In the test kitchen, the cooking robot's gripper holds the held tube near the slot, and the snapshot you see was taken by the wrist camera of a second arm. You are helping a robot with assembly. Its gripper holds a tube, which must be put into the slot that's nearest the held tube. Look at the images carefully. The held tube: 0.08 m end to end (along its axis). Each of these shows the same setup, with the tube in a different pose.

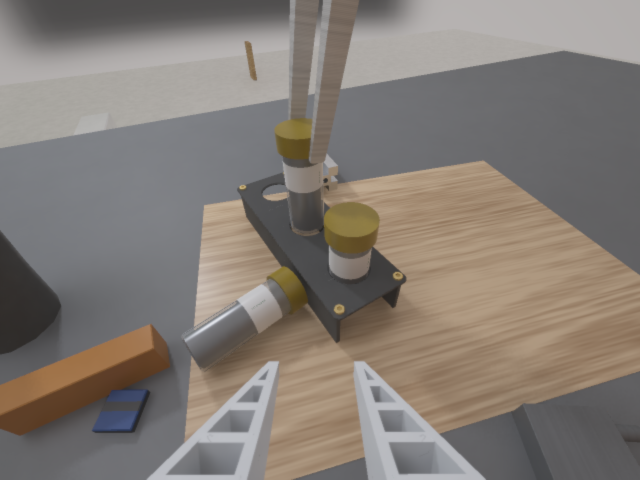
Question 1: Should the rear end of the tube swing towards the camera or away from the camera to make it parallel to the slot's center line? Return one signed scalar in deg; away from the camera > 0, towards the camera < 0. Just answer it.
0.0
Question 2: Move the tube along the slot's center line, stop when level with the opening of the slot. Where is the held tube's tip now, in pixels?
(307, 223)
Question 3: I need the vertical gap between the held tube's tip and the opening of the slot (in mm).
0.2

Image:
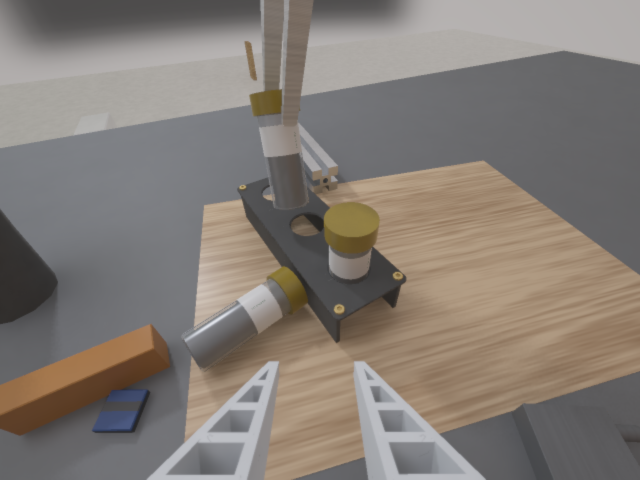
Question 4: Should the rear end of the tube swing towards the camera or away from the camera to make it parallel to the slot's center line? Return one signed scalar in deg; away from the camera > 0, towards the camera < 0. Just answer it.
-21.0
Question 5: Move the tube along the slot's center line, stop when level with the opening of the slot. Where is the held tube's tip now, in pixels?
(293, 223)
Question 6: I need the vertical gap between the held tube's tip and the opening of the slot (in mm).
19.0

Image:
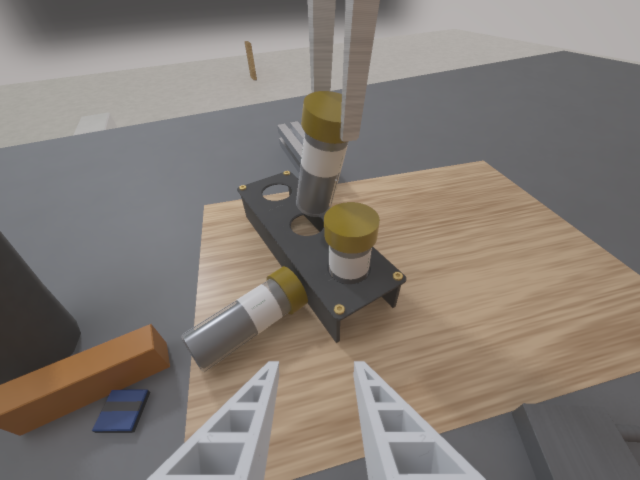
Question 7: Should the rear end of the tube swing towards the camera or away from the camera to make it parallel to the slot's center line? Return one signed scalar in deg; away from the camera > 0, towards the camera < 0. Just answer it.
9.8
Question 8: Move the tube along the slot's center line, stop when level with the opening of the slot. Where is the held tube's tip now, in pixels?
(314, 224)
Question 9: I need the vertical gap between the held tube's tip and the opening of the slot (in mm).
20.1

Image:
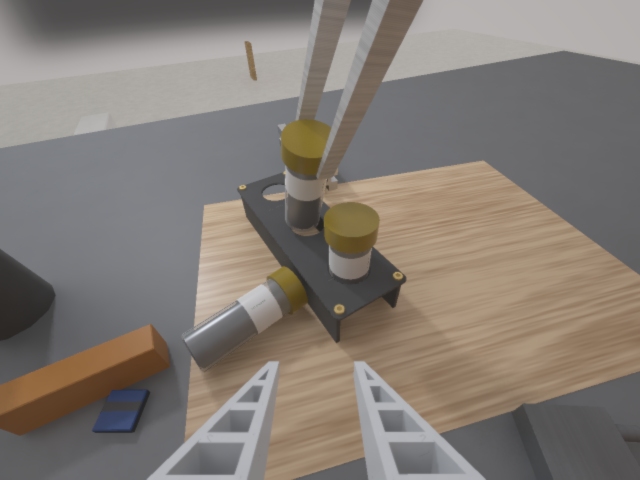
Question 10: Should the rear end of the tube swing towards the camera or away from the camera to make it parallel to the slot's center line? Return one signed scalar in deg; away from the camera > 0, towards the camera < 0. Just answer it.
15.9
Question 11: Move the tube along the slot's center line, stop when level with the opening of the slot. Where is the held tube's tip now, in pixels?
(302, 225)
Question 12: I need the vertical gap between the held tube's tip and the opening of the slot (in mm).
7.1

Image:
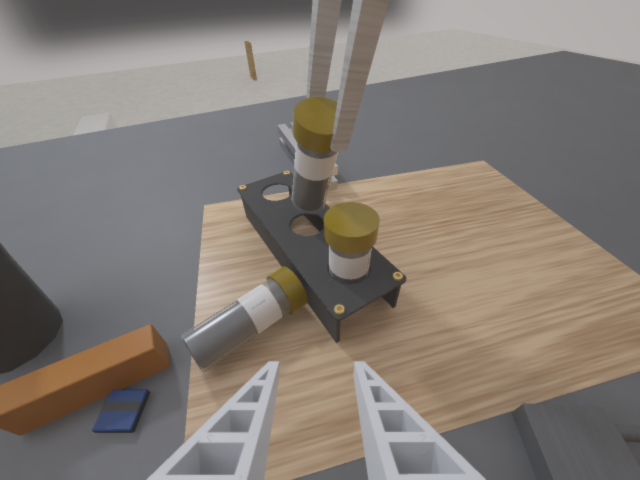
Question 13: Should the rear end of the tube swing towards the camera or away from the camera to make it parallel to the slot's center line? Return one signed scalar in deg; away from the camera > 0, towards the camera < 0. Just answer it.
16.6
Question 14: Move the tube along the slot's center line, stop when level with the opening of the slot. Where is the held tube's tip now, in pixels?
(309, 216)
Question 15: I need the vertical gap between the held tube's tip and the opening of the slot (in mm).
16.8

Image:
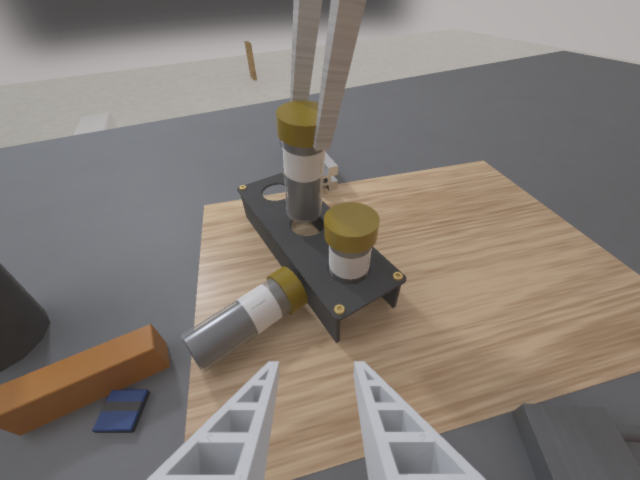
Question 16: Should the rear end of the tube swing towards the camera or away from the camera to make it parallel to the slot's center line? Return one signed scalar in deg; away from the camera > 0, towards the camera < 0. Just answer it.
5.5
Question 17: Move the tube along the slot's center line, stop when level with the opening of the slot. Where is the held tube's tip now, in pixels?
(304, 224)
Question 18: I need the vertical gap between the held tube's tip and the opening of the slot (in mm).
13.2

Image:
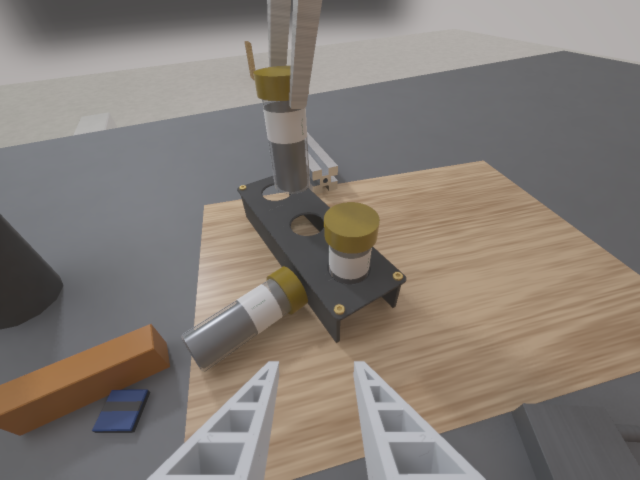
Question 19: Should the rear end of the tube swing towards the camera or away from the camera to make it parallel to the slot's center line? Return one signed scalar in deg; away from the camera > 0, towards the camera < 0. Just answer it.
-3.5
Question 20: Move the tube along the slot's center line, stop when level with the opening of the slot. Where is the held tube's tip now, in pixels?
(295, 215)
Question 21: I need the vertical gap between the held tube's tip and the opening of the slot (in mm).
29.6
